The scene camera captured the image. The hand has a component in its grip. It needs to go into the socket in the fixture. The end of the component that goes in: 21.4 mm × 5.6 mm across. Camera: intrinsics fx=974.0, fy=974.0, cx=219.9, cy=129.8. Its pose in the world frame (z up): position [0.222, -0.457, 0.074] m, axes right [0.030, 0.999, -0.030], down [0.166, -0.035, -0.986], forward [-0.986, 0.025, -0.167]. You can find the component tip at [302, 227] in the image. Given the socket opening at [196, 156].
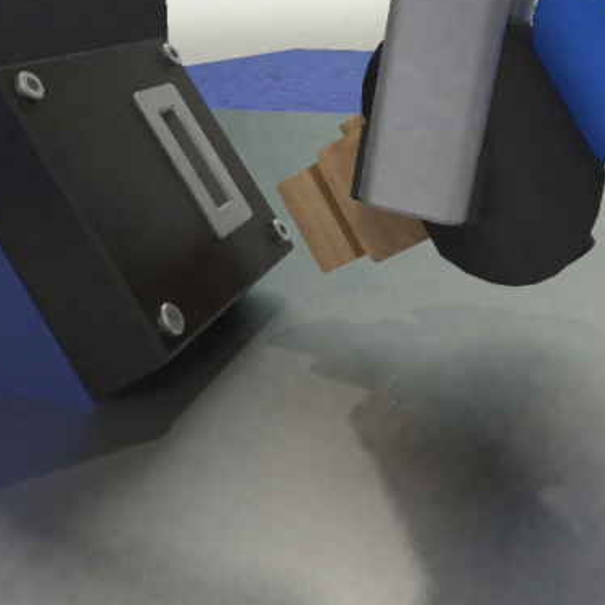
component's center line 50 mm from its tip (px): [516, 119]
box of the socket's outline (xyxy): [160, 107, 232, 207]
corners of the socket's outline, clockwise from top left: [160, 112], [175, 107], [232, 199], [218, 207]
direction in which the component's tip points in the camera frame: [-0.80, 0.46, 0.38]
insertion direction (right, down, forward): [-0.76, 0.50, 0.41]
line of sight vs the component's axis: 69°
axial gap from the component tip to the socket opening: 0.8 cm
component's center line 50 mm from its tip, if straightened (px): [508, 108]
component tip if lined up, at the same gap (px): [225, 137]
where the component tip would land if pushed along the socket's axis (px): [273, 244]
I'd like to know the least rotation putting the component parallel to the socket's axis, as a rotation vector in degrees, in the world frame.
[3, 0, -2]
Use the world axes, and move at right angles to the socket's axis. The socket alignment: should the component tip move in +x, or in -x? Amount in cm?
+x, 0.3 cm
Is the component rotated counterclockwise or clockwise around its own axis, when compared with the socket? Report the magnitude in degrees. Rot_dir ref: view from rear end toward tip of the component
clockwise, 1°
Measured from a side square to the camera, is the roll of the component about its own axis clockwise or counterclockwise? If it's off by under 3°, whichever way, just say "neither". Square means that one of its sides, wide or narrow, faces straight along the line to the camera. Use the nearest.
counterclockwise
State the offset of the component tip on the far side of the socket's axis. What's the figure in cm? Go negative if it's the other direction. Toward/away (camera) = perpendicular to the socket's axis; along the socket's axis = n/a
1.0
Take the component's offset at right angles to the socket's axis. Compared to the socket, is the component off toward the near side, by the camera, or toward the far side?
Toward the far side, 10 mm.
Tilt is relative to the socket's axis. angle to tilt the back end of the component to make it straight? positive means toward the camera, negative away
+2°
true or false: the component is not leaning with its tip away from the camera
true
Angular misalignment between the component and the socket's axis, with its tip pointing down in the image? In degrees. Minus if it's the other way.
-3
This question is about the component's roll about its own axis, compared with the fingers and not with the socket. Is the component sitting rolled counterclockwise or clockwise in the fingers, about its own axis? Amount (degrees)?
clockwise, 1°
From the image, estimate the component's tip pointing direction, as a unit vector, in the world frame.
[-0.32, -0.81, -0.49]
